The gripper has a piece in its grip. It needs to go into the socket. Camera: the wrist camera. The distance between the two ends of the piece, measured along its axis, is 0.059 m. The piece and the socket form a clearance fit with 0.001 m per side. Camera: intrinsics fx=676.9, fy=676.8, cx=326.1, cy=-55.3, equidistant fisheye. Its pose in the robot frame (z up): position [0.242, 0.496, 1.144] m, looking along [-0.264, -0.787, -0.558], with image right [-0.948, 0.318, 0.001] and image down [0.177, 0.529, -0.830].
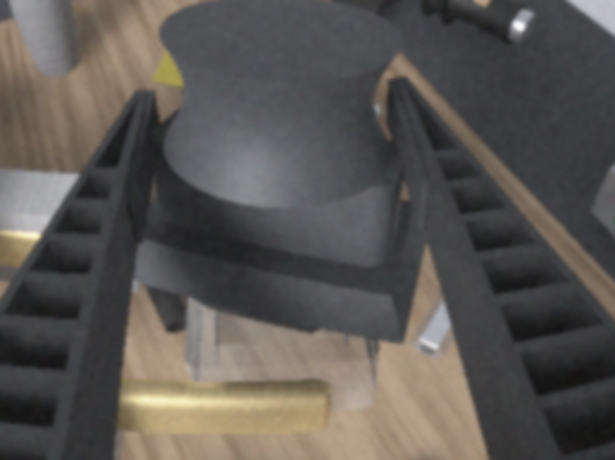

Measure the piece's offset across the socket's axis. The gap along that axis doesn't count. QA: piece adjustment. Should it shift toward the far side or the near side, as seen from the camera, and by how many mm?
Far side, 9.9 mm
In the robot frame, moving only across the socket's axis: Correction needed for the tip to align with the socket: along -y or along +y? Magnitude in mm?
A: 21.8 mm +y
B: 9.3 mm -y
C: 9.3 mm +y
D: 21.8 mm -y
B
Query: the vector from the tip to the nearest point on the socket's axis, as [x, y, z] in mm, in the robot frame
[-2.6, -9.3, -2.2]
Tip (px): (274, 289)
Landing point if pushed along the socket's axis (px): (278, 326)
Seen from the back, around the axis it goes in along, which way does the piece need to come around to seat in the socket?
Counterclockwise
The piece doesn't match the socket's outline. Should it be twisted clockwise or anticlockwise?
anticlockwise
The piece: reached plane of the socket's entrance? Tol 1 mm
No
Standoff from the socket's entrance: 13.5 mm
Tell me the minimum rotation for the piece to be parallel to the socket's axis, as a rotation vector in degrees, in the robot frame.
[-6, 5, 1]
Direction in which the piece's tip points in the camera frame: [-0.05, 0.97, 0.24]
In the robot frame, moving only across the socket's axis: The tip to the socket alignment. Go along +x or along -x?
-x
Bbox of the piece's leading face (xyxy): [208, 249, 336, 334]
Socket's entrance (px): (278, 293)
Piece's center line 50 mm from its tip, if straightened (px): (259, 95)
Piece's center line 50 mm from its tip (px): (279, 78)
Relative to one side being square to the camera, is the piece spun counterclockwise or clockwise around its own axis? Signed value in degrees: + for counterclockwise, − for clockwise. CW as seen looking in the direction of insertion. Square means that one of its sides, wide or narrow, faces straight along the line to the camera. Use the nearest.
-17
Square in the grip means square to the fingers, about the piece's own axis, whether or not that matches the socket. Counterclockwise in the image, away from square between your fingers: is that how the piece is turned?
No
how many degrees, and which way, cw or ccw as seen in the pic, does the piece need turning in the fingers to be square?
20° ccw
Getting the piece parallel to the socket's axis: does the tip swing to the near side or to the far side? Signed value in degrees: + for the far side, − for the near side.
7
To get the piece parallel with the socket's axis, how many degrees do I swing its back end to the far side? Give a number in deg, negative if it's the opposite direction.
-7
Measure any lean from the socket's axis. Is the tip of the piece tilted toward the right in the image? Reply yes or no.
no
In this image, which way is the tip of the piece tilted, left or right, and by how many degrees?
Left, 4 degrees
